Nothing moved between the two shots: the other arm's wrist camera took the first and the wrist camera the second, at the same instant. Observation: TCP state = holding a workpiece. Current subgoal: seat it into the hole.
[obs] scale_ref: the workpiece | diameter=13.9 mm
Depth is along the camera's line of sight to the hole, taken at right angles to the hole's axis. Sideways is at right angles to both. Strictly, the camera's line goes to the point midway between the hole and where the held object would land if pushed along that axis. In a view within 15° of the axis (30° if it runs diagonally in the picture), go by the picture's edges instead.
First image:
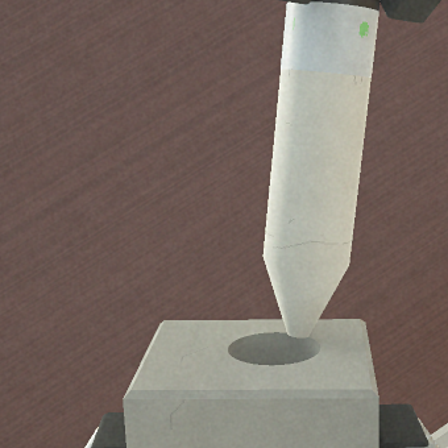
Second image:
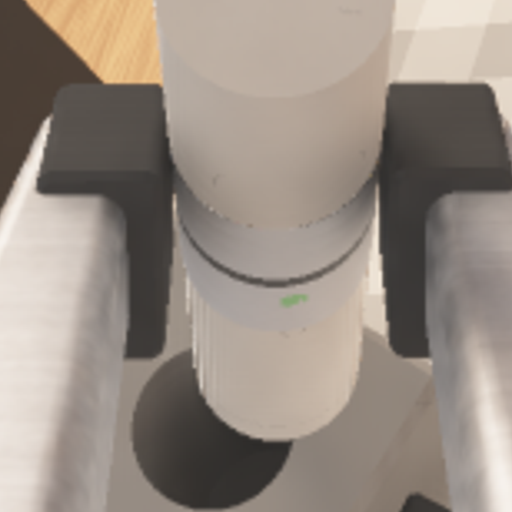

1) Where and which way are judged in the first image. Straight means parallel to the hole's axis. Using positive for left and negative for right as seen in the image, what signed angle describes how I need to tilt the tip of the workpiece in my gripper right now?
-7°

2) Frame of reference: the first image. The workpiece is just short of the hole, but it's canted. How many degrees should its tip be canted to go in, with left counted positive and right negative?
-7°

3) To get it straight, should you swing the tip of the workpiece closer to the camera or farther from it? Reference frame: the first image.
farther

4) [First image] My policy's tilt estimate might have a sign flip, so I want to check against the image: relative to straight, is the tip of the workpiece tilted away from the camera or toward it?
The tip is tilted toward the camera.

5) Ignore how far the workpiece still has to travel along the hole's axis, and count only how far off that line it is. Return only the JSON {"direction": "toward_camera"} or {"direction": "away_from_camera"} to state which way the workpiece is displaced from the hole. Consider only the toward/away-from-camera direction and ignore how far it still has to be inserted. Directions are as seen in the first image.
{"direction": "away_from_camera"}

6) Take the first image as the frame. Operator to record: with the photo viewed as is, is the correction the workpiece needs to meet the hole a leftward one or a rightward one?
Leftward
